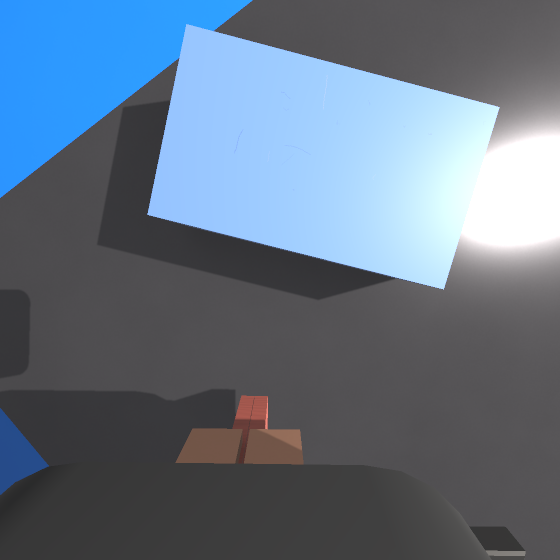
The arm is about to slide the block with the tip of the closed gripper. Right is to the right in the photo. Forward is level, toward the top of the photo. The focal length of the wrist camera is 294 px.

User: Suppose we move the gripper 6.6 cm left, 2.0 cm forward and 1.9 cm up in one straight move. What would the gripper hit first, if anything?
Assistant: Nothing
